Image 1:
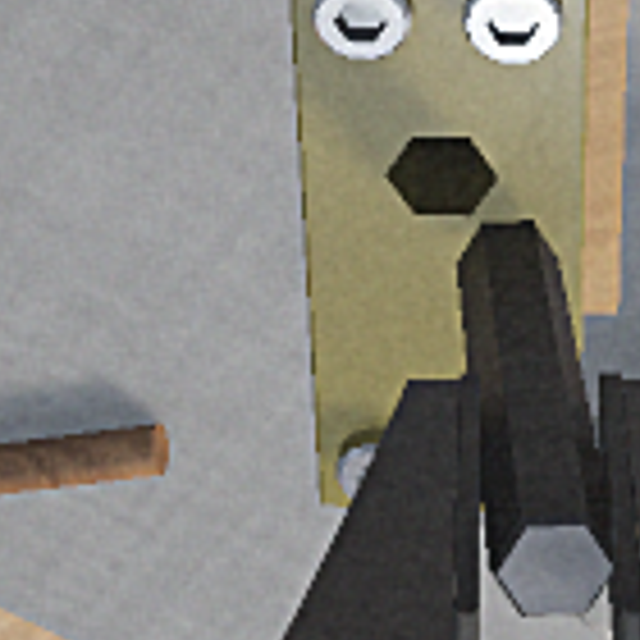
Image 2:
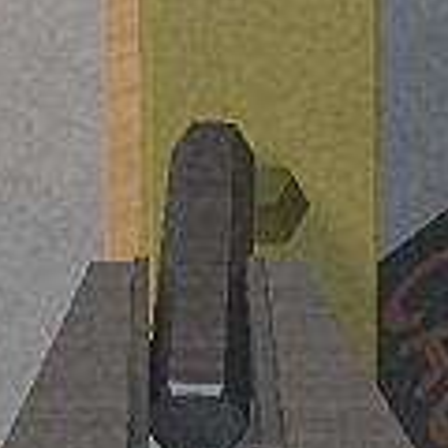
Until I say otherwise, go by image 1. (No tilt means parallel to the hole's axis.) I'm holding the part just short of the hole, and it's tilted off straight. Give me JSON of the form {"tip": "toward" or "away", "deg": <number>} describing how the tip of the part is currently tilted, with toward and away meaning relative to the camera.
{"tip": "away", "deg": 13}
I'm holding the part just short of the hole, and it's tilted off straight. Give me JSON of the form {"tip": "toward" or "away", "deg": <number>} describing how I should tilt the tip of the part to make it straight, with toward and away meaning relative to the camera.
{"tip": "toward", "deg": 13}
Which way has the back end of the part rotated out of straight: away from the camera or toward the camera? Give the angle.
Toward the camera, 13°
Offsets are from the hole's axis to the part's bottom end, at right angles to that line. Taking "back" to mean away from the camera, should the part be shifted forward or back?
forward
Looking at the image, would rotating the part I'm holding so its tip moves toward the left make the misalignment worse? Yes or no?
Yes
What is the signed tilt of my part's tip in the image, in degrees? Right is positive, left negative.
-6°
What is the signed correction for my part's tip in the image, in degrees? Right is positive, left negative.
6°
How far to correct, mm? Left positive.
5.0 mm
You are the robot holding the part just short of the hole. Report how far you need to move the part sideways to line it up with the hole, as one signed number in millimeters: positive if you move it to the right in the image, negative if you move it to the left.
-5.0 mm
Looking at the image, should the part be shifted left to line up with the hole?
Yes
